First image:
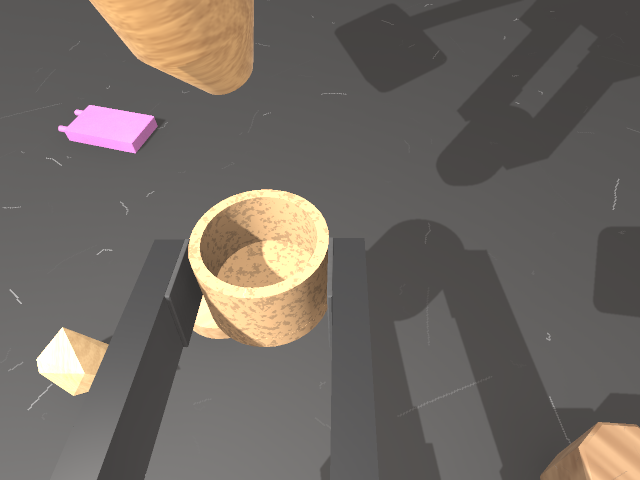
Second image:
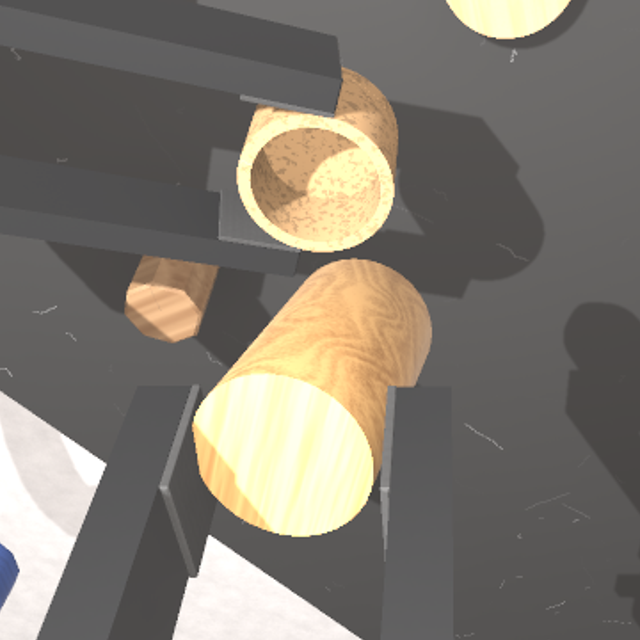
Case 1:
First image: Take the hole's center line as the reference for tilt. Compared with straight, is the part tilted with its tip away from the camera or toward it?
It's tilted with its tip away from the camera.

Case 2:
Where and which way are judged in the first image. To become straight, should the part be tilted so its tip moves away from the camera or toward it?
It should be tilted so its tip moves toward the camera.

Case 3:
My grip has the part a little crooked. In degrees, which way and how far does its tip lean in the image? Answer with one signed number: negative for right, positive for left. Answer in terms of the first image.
-16.8°

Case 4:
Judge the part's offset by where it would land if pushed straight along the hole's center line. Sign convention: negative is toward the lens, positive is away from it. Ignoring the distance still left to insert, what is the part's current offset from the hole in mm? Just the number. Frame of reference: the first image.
18.7

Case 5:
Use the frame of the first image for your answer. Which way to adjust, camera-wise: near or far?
Near.

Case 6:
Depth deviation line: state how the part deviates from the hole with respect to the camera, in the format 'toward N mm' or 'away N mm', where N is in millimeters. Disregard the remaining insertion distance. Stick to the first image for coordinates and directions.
away 18.7 mm
